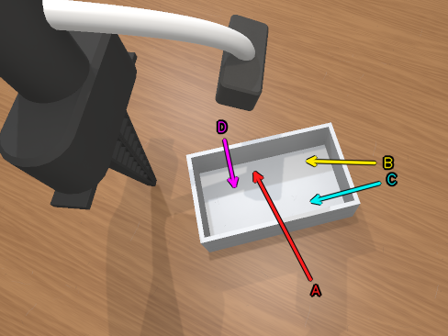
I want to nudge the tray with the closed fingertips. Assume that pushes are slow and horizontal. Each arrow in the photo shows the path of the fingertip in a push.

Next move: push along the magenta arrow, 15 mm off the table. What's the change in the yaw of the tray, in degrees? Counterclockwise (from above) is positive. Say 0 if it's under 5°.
21
